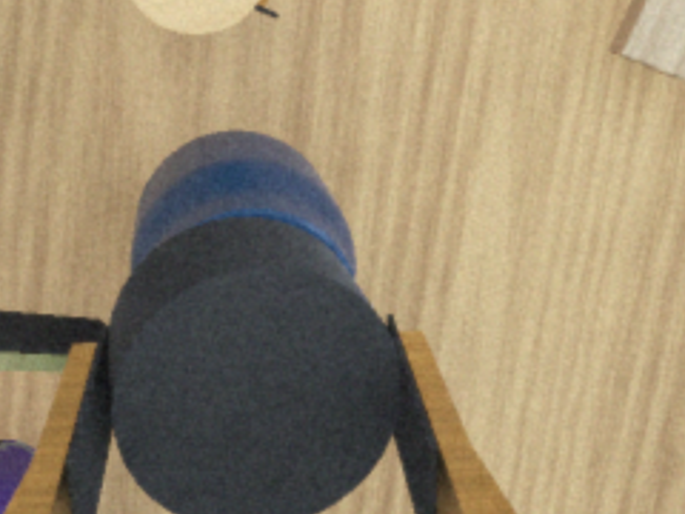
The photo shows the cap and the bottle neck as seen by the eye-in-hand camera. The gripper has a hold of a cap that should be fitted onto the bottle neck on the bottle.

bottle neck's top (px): (253, 313)
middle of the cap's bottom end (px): (237, 338)
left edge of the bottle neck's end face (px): (150, 333)
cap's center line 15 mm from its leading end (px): (252, 380)
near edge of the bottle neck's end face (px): (235, 215)
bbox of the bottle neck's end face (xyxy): [149, 213, 355, 409]
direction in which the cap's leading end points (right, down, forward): [-0.17, -0.30, 0.94]
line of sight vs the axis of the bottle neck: 21 degrees
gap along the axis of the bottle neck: 12.7 mm
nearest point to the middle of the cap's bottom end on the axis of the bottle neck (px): (258, 340)
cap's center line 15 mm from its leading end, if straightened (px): (243, 375)
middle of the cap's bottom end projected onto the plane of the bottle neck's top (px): (233, 312)
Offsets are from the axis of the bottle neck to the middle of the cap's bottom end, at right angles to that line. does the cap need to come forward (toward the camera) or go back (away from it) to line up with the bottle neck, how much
back, 1.0 mm
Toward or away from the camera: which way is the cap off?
Toward the camera
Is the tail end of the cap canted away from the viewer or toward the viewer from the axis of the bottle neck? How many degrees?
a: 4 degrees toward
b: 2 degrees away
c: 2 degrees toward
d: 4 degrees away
d
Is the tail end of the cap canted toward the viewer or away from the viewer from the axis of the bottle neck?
away
